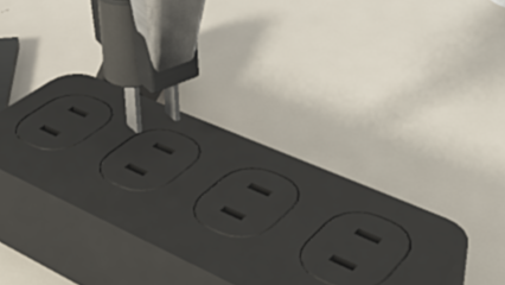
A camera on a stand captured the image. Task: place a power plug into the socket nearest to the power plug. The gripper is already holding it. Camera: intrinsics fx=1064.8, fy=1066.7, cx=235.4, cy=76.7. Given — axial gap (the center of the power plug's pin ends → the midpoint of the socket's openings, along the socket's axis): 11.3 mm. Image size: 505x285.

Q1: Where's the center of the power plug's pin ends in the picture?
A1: (153, 123)
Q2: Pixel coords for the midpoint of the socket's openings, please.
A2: (150, 158)
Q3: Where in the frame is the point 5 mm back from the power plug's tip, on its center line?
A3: (152, 108)
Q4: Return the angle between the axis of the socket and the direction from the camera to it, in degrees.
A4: 54
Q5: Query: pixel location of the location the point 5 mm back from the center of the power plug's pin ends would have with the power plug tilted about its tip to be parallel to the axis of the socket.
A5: (152, 108)
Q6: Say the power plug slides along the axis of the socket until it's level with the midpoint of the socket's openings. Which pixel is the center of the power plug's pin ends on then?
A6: (156, 154)
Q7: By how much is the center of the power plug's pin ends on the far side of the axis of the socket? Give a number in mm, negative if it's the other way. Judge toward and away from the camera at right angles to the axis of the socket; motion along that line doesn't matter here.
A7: 2
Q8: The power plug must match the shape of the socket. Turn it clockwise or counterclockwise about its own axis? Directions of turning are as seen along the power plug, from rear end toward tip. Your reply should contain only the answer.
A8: counterclockwise
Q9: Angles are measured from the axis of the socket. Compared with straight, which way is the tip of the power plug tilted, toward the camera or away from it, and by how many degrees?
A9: Toward the camera, 5°
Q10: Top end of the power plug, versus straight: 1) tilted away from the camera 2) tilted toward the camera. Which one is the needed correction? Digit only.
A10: 2
